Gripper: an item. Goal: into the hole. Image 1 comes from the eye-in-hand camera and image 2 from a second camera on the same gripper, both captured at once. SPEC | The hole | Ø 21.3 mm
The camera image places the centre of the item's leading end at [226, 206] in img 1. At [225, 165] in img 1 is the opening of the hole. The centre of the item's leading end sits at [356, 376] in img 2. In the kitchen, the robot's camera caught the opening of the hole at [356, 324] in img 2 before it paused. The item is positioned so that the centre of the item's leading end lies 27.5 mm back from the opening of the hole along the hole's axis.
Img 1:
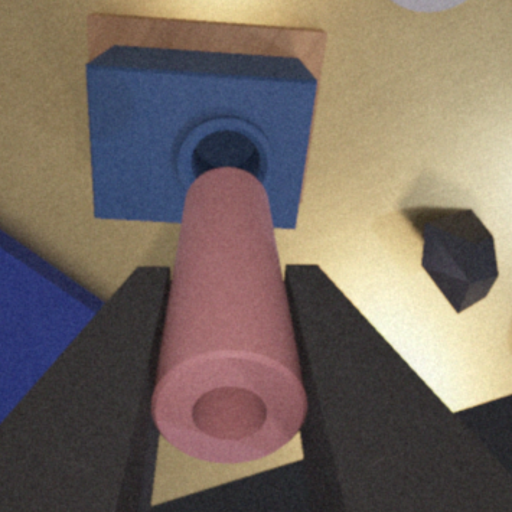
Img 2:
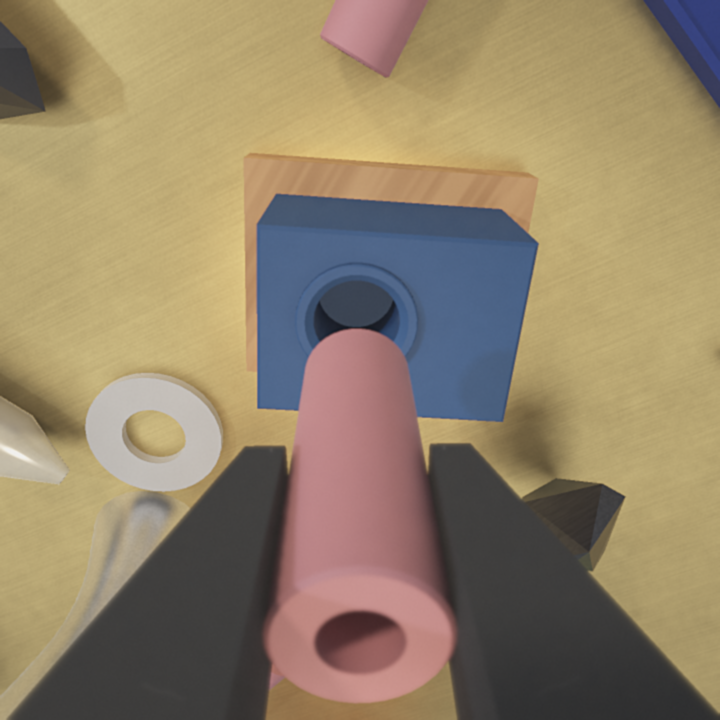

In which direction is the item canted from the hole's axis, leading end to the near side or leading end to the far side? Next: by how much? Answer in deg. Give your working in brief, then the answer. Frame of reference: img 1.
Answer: Leading end at [226, 206]
50 mm back along its center line: [228, 348]
If it were straight, that would be at [228, 349]
The difference has a component of 0.8 px to the near side
At about 4.92 px/mm, that's 0.8 / 4.92 = 0.2 mm
Its tail end leans asin(0.2 / 50) = 0° that way
So: 0 deg
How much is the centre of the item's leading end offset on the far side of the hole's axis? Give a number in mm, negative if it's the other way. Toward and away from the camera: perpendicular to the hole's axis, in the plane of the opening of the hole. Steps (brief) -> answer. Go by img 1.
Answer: Img 1: leading end at [226, 206], hole at [225, 165]
Img 2: leading end at [356, 376], hole at [356, 324]
Let g be the gap along the axis, d the offset away from img 1's camera, and s the offset to the right in img 1
s ≈ 0.1 mm
In img 1 it looks 10.1 mm out along the axis: 0.37 g + 0.93 d = 10.1
In img 2 it looks 10.4 mm out along the axis: 0.38 g - 0.93 d = 10.4
Solving: g = 27.3 mm, d = 0.0 mm
So: 0.0
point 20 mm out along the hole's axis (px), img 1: [226, 193]
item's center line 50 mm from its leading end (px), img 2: [359, 559]
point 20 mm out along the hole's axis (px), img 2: [357, 360]
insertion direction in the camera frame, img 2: [-0.01, -0.43, 0.90]
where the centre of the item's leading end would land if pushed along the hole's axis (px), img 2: [356, 325]
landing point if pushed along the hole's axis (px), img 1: [226, 165]
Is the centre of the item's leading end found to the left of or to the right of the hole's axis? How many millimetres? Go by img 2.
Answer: left, 0.1 mm
